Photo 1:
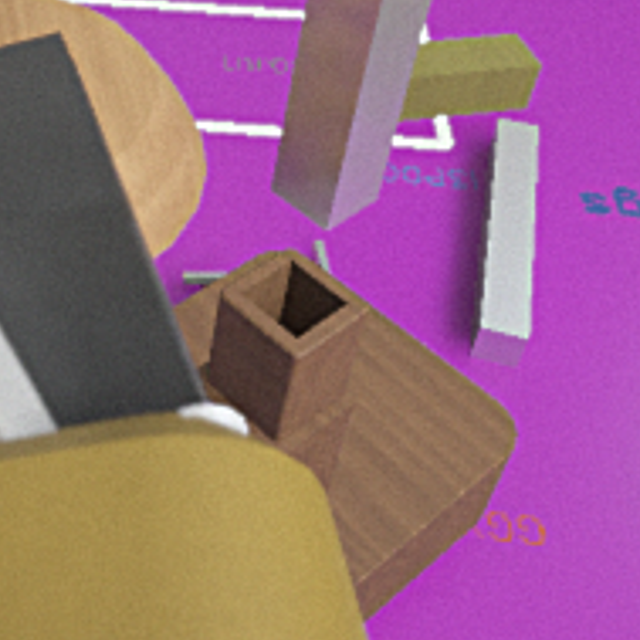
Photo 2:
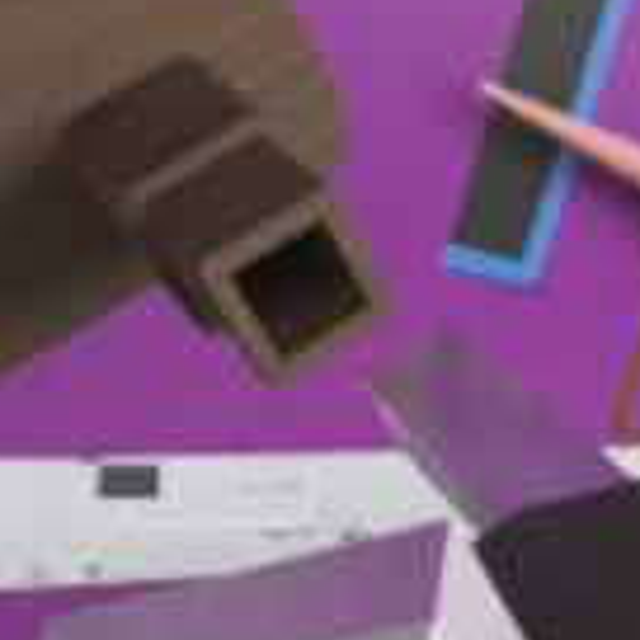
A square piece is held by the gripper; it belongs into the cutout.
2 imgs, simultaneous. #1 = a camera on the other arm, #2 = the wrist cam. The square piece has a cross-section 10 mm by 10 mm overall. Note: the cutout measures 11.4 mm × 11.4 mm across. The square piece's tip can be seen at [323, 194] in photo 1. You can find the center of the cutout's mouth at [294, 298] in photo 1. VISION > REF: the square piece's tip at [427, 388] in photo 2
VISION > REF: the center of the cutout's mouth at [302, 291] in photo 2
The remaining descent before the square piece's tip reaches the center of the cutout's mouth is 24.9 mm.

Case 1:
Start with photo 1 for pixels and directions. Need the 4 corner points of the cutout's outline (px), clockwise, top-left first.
[240, 293], [292, 260], [348, 303], [296, 339]
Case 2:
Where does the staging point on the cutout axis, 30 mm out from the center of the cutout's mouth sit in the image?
[328, 148]
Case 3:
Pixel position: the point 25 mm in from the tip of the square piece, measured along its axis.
[358, 44]
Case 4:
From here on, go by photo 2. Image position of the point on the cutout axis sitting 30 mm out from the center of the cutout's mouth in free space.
[413, 402]
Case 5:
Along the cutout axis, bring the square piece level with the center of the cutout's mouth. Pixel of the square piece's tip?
[335, 298]
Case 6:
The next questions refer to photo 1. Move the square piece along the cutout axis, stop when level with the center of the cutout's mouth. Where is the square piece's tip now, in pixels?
[294, 316]
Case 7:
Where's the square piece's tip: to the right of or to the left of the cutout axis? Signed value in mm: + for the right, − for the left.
1
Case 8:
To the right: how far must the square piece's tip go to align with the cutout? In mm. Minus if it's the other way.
-1
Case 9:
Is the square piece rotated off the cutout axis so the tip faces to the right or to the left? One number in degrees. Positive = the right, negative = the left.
0
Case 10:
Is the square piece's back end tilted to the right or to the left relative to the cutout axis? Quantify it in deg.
0°
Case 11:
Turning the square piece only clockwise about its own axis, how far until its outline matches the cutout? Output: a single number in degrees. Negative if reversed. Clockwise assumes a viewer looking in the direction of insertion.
0
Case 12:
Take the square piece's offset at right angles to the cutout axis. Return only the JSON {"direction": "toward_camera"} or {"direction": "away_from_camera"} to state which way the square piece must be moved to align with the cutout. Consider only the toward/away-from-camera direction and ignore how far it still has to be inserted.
{"direction": "away_from_camera"}
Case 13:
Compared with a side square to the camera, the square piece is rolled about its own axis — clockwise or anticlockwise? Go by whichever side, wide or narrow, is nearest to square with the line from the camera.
clockwise
